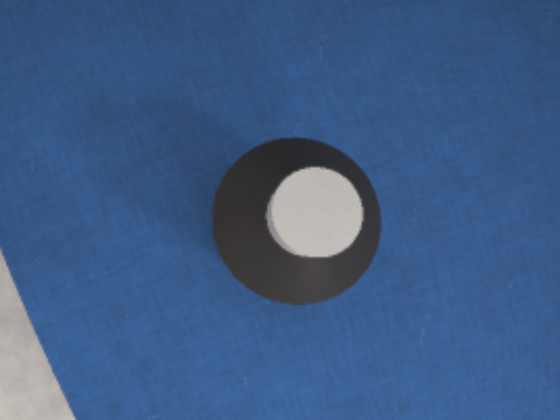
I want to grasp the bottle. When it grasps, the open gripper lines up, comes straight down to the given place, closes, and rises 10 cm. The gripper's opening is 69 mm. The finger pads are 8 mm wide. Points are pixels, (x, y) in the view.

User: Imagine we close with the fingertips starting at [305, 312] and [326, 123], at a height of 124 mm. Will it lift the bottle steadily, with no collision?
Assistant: Yes.
